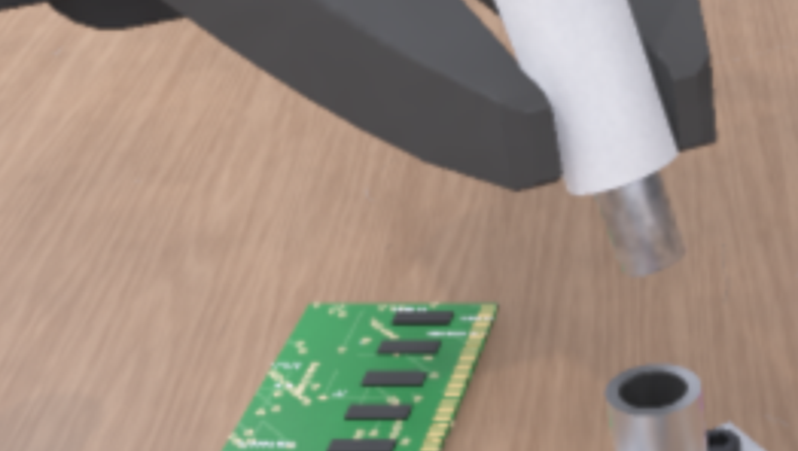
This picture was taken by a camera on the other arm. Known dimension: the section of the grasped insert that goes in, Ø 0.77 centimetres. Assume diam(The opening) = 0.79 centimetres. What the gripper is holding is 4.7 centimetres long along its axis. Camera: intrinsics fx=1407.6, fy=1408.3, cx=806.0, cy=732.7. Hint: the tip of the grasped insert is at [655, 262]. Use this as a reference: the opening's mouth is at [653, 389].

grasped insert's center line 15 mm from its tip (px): [606, 125]
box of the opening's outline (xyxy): [620, 371, 685, 407]
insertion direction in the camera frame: [0.03, 0.70, 0.72]
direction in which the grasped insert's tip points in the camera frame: [0.28, 0.77, 0.57]
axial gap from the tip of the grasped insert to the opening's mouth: 16.3 mm
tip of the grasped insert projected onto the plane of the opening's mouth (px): [669, 390]
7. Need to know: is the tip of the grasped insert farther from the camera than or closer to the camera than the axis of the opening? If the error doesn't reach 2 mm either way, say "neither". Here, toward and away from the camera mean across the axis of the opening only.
neither
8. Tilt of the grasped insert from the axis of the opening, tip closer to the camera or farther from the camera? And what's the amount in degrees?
11° closer
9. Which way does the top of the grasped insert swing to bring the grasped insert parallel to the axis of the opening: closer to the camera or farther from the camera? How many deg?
11° closer
